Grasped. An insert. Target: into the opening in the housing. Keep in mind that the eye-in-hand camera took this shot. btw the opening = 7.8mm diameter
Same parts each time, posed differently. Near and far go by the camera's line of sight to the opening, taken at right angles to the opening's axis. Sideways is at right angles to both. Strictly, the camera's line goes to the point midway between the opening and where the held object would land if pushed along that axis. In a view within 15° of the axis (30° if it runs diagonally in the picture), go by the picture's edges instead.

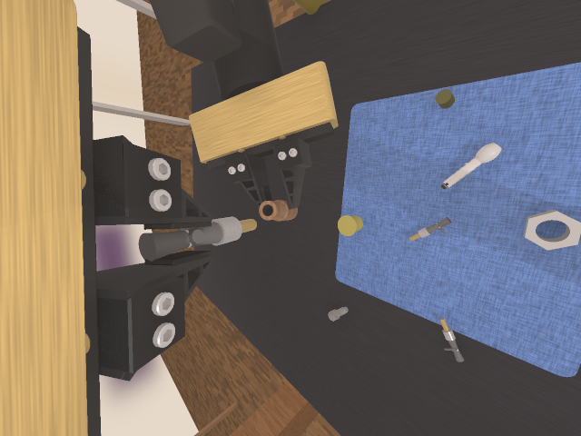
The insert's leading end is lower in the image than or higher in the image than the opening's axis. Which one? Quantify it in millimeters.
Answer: Lower, 8.3 mm
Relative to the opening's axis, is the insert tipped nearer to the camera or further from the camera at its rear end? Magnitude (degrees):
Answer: Further, 9°
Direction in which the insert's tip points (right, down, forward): [0.47, -0.11, 0.88]
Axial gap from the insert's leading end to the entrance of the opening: 21.8 mm

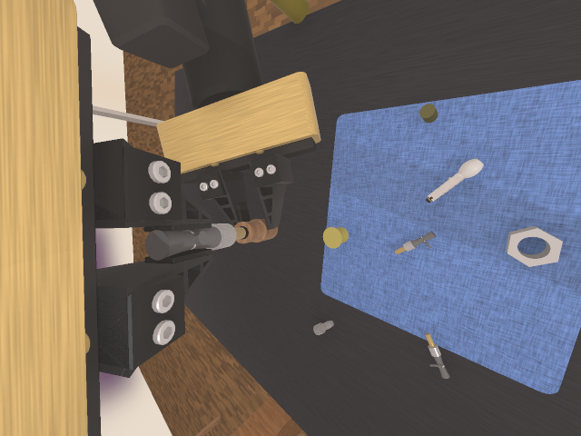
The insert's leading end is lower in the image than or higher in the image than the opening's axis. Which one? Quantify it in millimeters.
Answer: 0.0 mm
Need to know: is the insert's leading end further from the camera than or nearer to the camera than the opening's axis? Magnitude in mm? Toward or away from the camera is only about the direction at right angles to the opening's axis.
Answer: 0.0 mm
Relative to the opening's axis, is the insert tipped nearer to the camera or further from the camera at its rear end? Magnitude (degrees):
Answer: 0°
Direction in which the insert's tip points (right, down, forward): [0.26, 0.00, 0.96]
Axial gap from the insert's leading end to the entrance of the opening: 1.3 mm

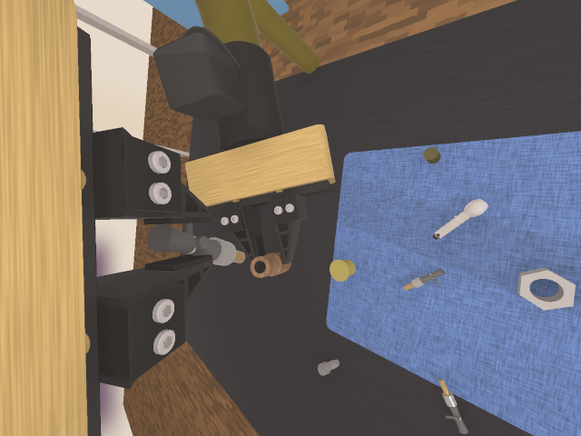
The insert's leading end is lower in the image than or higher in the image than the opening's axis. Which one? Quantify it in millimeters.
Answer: Higher, 7.5 mm
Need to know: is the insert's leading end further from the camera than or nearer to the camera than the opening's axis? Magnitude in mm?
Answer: Further, 6.4 mm
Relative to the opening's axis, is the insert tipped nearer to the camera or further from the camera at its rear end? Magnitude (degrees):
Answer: Nearer, 2°
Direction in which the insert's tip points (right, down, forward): [0.26, 0.29, 0.92]
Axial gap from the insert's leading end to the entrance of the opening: 11.6 mm

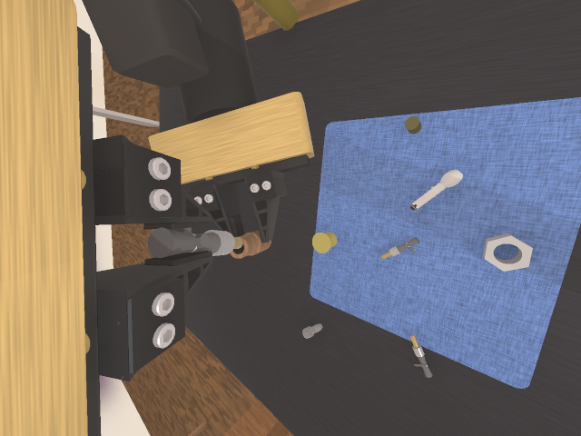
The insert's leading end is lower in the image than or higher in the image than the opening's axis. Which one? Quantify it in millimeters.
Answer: Higher, 2.7 mm
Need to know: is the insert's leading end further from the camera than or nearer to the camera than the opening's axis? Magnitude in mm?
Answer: Nearer, 2.0 mm
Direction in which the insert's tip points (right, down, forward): [0.21, 0.11, 0.97]
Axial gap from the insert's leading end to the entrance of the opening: 2.1 mm

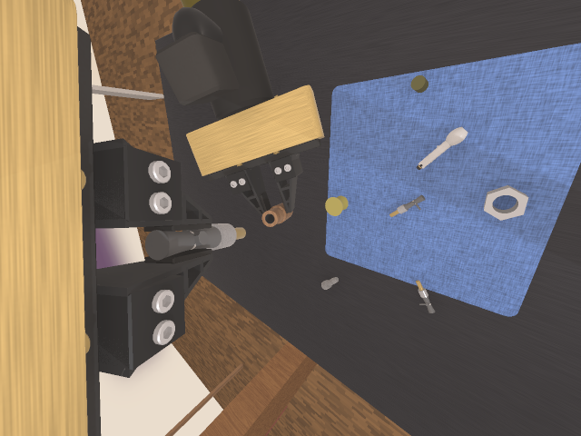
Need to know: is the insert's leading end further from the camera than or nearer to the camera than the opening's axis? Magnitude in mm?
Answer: Further, 1.7 mm
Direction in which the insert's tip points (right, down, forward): [0.26, 0.00, 0.96]
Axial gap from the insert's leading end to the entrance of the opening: 46.2 mm

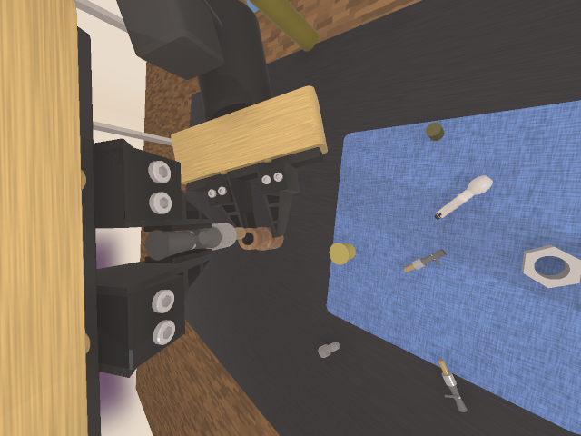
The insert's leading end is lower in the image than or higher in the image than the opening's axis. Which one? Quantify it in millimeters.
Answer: Higher, 3.6 mm
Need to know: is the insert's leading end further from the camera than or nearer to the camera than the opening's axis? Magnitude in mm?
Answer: Further, 3.1 mm
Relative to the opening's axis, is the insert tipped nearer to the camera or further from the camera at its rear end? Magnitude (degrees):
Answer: Nearer, 2°
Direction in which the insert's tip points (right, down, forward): [0.26, 0.00, 0.96]
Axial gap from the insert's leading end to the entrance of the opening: 2.5 mm

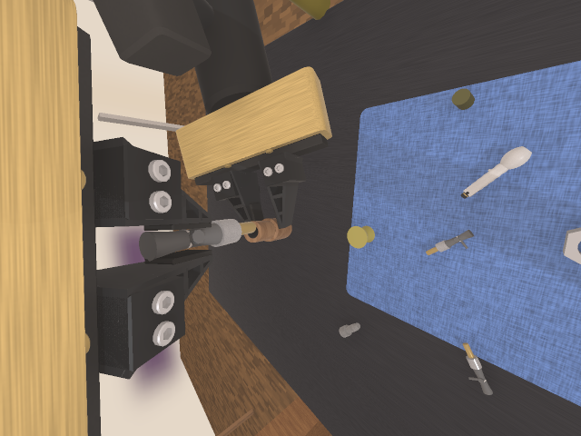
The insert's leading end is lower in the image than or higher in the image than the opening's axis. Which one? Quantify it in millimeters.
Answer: Higher, 3.1 mm
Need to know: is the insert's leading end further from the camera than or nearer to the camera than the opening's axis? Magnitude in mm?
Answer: Nearer, 3.3 mm
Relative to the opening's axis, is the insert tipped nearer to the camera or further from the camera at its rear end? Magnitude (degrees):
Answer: Further, 4°
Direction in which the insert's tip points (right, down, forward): [0.45, -0.08, 0.89]
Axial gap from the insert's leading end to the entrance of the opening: 5.3 mm

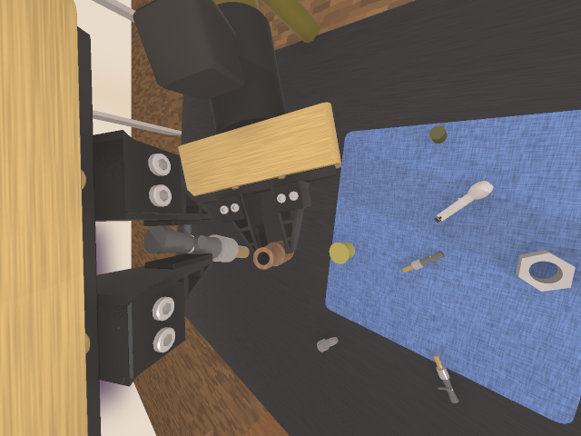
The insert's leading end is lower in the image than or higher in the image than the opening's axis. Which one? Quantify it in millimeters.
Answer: Higher, 6.6 mm
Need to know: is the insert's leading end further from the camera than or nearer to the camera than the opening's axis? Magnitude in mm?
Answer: Further, 8.1 mm
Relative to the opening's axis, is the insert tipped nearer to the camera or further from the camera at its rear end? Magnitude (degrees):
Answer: Further, 1°
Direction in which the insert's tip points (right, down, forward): [0.33, 0.22, 0.92]
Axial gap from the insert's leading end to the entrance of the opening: 5.1 mm
